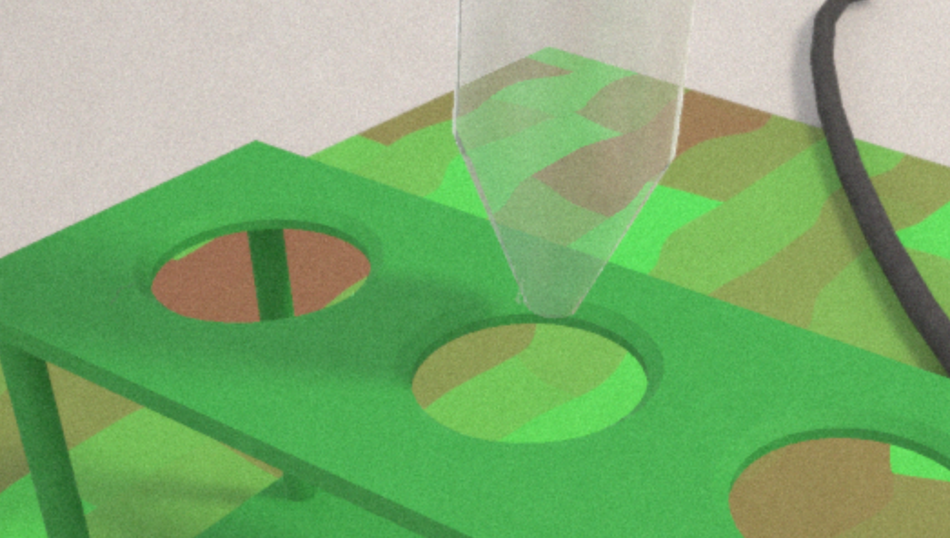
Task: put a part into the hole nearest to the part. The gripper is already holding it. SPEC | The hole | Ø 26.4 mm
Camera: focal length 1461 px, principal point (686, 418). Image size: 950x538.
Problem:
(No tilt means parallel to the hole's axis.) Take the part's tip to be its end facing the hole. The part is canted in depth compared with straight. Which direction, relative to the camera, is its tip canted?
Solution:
Away from the camera
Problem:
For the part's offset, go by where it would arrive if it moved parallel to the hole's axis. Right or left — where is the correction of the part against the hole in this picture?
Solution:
Left
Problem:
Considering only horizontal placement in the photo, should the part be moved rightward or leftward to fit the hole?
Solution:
It should be moved leftward.
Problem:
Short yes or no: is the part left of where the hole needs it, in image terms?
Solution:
No
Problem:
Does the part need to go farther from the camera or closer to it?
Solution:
Closer to the camera, by 5.0 mm.
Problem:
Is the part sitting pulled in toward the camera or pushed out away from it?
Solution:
Pushed out away from the camera, 5.0 mm.
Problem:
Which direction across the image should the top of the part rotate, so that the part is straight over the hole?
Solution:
Left
